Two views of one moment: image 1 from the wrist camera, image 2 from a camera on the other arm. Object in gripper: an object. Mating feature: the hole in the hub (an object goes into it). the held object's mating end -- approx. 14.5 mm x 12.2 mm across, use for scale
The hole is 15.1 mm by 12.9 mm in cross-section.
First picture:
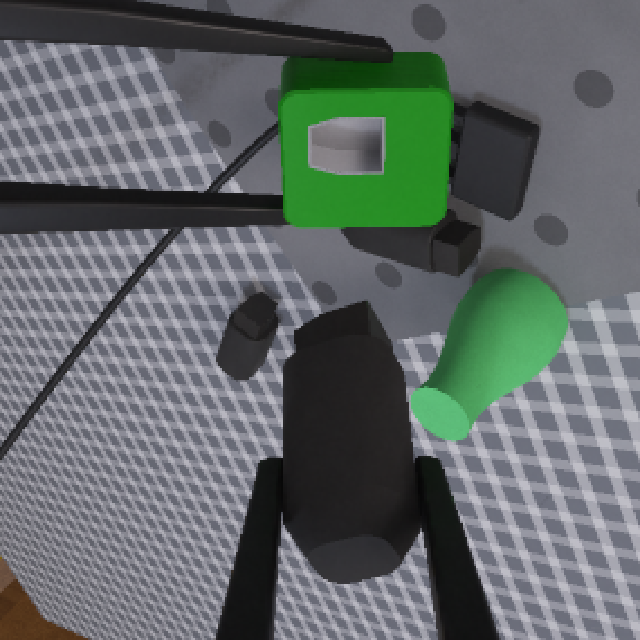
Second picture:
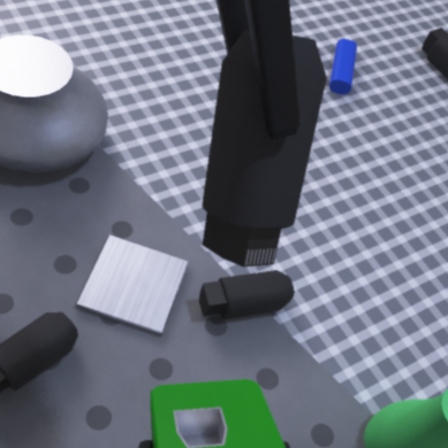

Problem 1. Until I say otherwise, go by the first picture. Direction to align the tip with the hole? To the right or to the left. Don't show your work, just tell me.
right
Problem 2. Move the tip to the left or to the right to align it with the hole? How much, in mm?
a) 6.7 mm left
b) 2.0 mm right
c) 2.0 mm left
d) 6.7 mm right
b
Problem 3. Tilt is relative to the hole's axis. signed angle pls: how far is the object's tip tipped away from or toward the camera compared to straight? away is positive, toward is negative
-7.0°
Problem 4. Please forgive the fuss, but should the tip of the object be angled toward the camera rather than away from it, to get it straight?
No
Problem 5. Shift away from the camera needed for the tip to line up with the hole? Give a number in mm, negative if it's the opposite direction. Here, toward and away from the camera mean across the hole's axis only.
-7.7
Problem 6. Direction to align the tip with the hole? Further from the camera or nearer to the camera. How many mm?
7.7 mm nearer
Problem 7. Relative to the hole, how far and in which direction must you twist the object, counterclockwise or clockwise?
Twist it 22.4° clockwise.
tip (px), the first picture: (341, 332)
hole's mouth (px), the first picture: (346, 146)
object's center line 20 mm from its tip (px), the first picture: (346, 423)
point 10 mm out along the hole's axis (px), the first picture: (347, 170)
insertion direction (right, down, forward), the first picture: [0.02, -0.59, 0.81]
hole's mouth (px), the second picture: (201, 427)
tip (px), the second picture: (240, 254)
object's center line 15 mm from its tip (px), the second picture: (252, 190)
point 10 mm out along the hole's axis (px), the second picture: (202, 398)
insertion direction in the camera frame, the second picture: [-0.02, 0.87, 0.49]
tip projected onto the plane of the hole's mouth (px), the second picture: (229, 429)
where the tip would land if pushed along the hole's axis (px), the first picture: (337, 177)
